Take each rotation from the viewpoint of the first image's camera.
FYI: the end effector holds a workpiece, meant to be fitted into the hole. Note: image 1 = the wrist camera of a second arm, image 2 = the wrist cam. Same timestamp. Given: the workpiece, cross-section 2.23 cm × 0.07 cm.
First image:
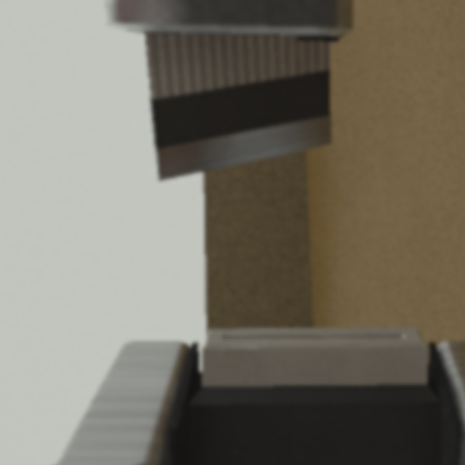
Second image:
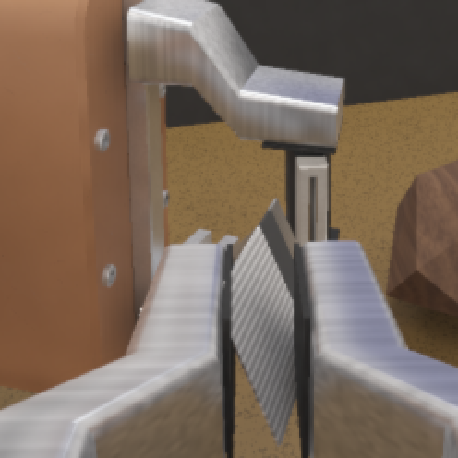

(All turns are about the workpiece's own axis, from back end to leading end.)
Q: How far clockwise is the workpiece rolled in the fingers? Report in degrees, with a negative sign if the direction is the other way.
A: -24
